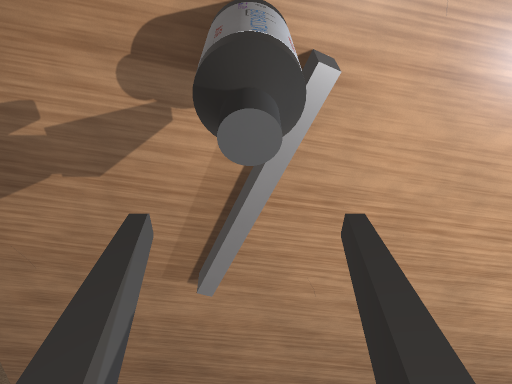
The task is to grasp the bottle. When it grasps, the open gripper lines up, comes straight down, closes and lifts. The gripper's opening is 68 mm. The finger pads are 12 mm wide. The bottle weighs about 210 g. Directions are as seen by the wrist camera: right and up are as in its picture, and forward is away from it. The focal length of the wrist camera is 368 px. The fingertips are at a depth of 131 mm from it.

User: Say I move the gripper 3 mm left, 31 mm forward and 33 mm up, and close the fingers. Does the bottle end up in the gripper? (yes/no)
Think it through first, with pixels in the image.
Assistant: Open fingertips: [164, 142] and [319, 143]
Their height above the table: 136 mm
Way in: clear.
The fingers overlap it by 3 mm from their tips.
Width at the pads: 27 mm
Once gripped, the pads press on it head-on.
Weight: about 210 g
Center of mass: [249, 70], 3 mm horizontally from the middle of where it's gripped
The pads can hold that.
Answer: yes

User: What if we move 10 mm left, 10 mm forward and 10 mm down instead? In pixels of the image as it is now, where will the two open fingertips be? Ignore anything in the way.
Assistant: [132, 247] and [310, 246]

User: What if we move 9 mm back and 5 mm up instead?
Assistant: [143, 211] and [349, 211]

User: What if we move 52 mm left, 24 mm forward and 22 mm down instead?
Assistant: [42, 271] and [205, 271]

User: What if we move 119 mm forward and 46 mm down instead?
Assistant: [201, 275] and [301, 275]
